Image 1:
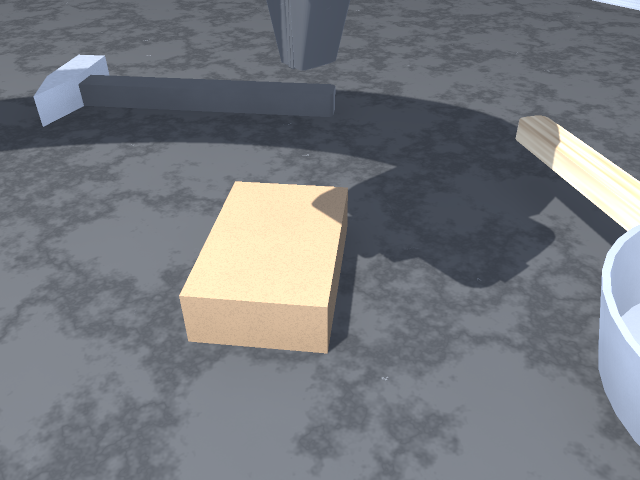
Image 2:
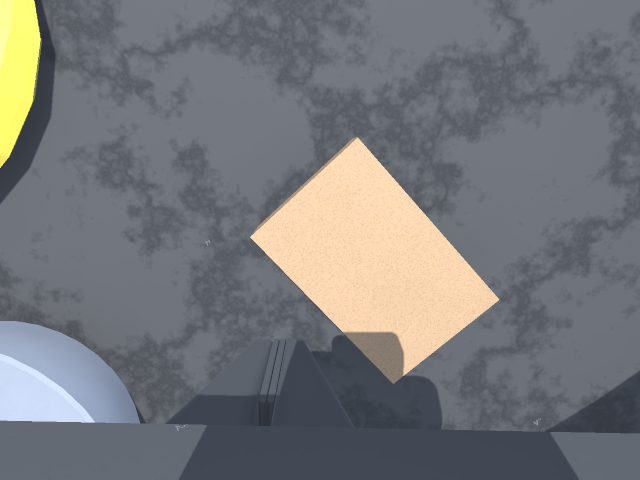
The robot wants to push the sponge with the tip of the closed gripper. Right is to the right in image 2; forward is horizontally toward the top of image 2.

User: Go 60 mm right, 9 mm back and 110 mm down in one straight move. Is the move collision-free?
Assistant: No
